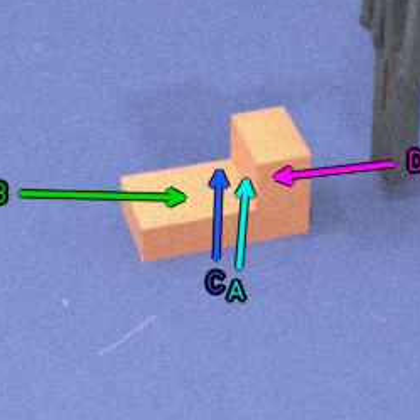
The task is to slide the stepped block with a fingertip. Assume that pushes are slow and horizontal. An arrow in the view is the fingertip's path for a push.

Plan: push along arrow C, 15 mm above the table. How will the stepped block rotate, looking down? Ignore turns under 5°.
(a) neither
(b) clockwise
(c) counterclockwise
b
